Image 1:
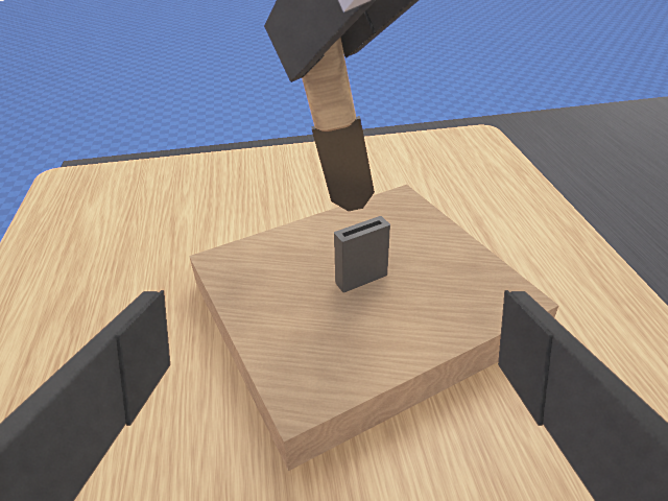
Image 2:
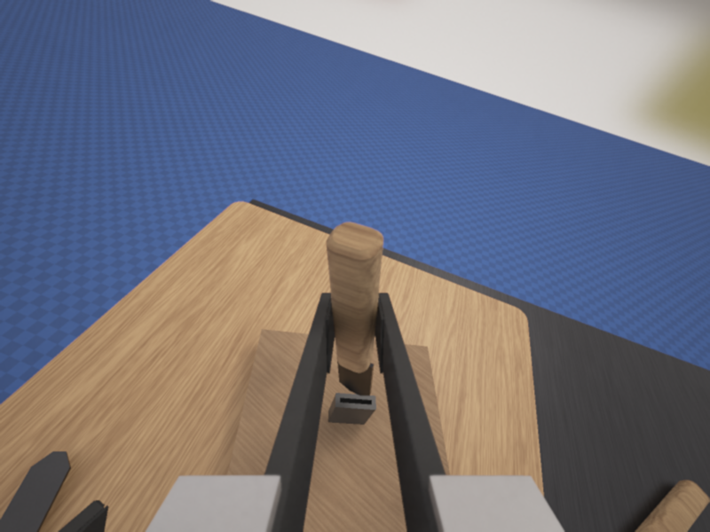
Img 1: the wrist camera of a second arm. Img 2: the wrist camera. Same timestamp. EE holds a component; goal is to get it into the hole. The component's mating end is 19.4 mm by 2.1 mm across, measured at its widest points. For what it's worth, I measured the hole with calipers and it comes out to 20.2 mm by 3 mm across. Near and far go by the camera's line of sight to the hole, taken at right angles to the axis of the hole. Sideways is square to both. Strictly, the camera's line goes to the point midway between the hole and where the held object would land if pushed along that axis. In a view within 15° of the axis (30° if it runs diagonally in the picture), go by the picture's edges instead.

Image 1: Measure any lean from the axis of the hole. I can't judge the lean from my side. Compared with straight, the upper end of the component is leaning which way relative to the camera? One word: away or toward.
toward
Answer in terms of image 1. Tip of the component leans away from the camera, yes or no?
Yes
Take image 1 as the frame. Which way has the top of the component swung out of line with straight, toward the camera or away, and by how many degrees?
Toward the camera, 6°
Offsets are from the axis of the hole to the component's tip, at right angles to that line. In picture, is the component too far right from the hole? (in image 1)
No
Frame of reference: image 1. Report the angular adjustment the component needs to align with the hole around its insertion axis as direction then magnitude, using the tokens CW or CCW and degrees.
CCW 25
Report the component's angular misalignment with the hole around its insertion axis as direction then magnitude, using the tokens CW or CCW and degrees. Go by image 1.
CW 25
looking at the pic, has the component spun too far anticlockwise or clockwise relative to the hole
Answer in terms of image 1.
clockwise
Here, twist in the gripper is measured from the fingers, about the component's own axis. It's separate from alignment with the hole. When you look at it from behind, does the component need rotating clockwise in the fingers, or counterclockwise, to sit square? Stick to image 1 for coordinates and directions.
counterclockwise
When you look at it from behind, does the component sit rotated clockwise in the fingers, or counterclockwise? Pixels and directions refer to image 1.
clockwise
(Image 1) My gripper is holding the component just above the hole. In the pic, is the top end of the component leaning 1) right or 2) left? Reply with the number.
2
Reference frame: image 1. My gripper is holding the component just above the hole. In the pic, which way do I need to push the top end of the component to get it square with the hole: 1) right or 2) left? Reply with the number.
1
